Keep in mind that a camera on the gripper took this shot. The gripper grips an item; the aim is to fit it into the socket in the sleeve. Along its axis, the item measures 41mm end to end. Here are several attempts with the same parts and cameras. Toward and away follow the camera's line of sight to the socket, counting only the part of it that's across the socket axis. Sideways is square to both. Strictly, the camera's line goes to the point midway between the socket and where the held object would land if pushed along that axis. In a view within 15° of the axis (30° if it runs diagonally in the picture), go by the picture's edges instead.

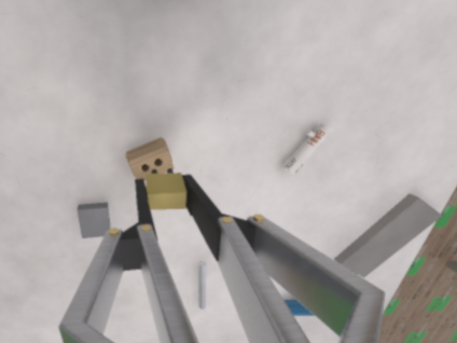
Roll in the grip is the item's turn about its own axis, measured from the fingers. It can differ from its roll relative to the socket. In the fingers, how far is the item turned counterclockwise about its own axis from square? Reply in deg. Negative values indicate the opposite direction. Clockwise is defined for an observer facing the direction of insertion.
0

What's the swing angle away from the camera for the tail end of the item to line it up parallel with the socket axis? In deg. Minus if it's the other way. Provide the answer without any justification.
-3

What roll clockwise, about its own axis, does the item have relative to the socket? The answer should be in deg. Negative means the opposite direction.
18

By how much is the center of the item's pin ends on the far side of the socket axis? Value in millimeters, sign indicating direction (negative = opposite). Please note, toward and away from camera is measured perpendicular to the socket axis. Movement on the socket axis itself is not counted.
-1
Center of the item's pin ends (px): (162, 171)

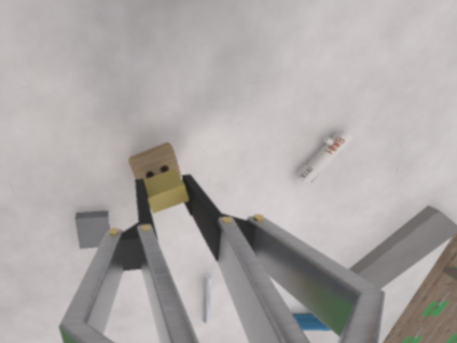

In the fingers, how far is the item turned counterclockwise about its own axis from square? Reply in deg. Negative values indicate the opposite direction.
17

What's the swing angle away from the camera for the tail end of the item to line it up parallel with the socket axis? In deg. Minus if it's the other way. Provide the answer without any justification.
0

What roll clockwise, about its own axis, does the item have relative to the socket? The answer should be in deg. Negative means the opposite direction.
0

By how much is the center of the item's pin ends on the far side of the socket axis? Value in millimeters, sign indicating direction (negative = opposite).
0
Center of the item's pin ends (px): (157, 173)

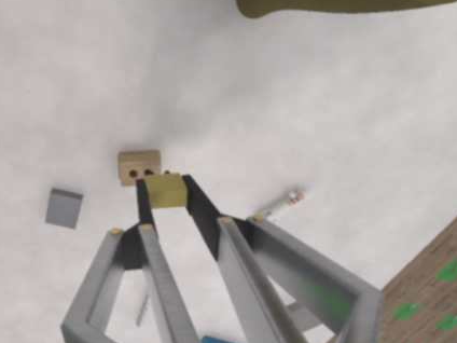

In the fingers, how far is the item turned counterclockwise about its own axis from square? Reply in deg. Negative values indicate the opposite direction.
0

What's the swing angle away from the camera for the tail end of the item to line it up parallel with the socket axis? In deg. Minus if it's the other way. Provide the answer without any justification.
0

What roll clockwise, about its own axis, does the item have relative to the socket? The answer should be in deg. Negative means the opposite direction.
-1

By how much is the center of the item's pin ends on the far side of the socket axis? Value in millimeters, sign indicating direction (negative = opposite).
-2
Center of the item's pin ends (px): (159, 173)

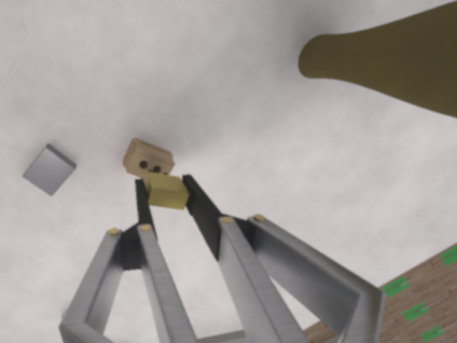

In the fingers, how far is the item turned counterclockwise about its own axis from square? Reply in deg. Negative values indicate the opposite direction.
-16

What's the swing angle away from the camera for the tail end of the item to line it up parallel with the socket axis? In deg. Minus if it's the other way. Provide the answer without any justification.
0

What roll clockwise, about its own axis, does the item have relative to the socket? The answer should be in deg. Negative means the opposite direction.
-12

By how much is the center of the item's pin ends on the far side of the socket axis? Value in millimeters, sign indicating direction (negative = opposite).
4
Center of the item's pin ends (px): (157, 173)

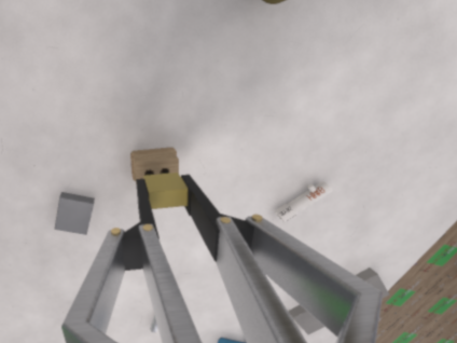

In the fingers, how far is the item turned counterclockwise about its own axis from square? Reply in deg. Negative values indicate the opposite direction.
0

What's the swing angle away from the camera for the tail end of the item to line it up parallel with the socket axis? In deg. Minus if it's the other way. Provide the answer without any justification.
0

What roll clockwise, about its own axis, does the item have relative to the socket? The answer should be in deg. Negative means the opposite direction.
0

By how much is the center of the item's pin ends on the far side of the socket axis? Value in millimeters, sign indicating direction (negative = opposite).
0
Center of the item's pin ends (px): (157, 173)
